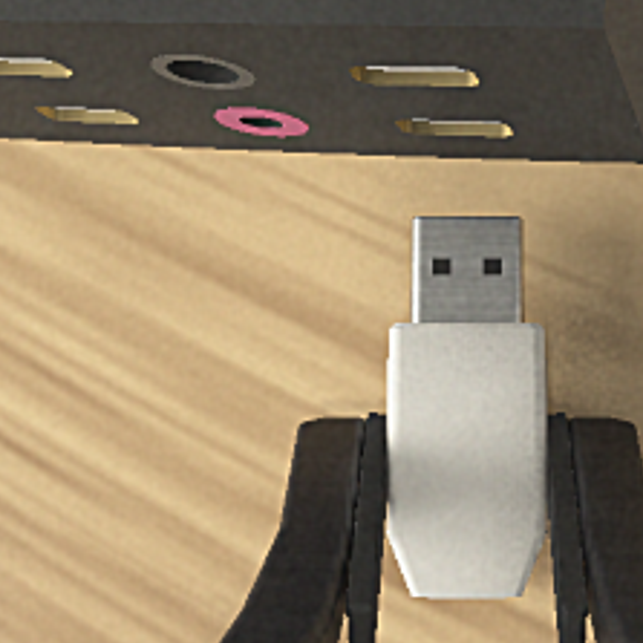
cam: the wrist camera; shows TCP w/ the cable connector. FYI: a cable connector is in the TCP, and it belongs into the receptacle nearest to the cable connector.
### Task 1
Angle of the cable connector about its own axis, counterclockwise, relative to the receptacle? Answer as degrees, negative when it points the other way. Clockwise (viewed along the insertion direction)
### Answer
-13

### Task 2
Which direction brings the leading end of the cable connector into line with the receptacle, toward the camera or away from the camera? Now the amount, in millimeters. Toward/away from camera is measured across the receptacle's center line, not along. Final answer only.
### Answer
4.4 mm toward

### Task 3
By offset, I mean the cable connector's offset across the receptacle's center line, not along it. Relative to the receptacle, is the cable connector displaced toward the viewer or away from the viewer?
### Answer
Away from the viewer

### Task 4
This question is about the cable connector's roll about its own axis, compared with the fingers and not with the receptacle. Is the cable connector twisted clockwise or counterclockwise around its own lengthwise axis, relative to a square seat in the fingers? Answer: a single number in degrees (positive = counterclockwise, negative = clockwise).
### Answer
0

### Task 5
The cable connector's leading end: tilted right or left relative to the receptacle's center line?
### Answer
left
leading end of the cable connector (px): (467, 220)
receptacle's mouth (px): (453, 128)
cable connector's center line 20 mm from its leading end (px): (467, 423)
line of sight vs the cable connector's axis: 78°
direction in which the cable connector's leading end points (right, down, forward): [0.00, -0.94, 0.34]
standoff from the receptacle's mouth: 8.0 mm
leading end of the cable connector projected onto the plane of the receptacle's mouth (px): (474, 142)
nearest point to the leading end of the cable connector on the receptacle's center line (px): (446, 208)
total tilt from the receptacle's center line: 5°
